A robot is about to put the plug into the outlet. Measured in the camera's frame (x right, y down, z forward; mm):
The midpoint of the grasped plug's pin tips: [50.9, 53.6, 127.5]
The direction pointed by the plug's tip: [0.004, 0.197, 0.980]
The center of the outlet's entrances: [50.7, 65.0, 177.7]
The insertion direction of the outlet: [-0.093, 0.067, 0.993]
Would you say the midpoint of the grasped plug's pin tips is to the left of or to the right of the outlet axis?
left

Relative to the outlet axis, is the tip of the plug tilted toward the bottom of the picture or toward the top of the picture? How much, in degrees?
down, 8°

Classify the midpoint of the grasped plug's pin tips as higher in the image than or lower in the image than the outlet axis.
higher
